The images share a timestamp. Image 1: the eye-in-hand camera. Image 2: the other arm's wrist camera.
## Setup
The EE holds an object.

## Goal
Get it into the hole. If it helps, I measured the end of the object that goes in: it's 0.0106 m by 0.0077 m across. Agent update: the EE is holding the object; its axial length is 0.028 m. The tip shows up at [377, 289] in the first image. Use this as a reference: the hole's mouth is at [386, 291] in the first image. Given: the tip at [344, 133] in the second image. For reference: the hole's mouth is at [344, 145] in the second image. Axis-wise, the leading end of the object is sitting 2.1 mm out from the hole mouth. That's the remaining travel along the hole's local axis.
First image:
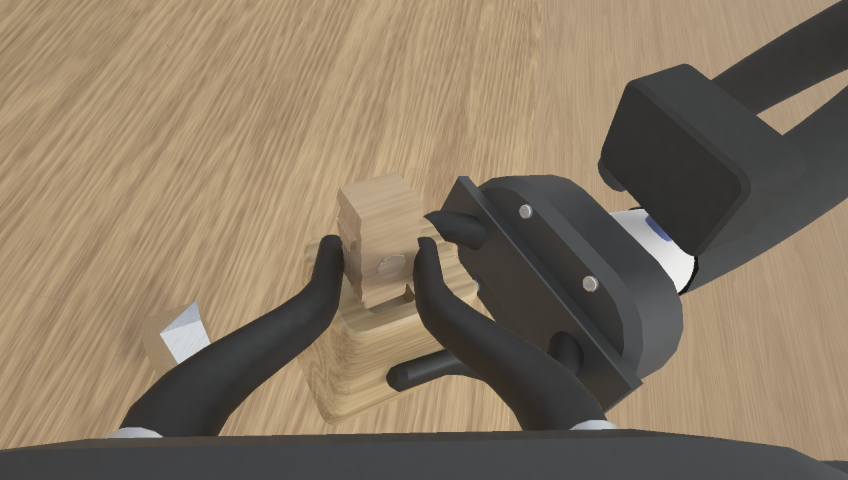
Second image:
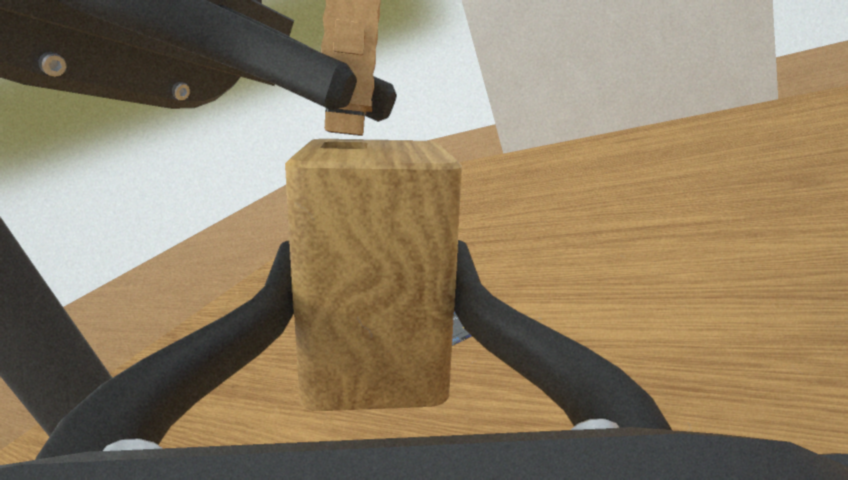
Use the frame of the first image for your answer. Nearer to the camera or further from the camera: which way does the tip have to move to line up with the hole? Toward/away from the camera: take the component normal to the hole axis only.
Further

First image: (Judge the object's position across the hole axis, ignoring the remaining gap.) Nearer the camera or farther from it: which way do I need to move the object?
Farther from it.

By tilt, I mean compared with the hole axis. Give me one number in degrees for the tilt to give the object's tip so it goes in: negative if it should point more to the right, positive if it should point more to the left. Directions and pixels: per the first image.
+9°

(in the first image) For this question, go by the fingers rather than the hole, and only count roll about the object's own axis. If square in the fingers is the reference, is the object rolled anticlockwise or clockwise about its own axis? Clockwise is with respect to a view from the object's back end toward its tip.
Anticlockwise
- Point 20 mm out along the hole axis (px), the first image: [404, 232]
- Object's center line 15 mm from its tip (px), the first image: [378, 243]
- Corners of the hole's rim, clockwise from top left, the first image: [354, 283], [399, 270], [417, 299], [371, 315]
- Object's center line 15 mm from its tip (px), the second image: [350, 59]
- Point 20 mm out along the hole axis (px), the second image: [342, 41]
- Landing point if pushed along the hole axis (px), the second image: [344, 143]
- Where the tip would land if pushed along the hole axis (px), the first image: [376, 295]
